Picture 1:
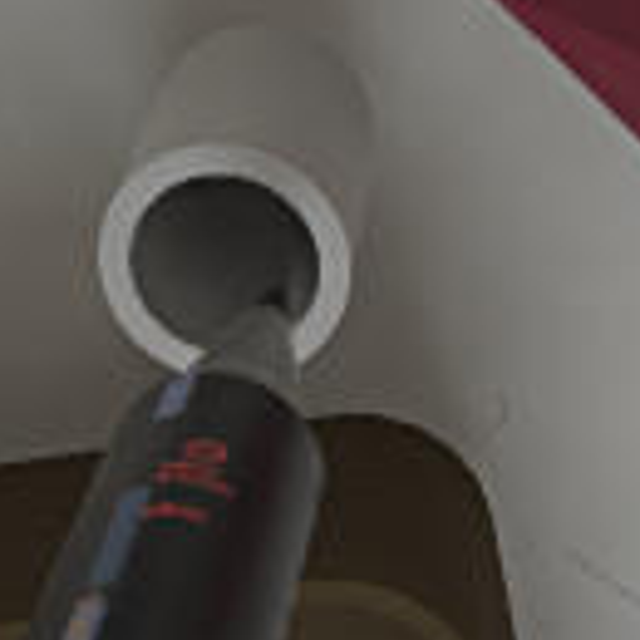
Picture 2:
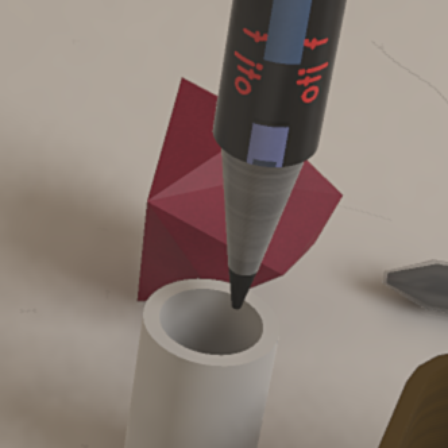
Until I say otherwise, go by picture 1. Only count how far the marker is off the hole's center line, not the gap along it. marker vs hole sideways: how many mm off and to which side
5 mm, right
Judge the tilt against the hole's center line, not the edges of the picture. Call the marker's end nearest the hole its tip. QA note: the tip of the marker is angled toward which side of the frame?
Right
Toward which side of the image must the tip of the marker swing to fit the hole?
Left
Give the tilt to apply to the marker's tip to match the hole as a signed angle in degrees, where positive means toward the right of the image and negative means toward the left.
-2°
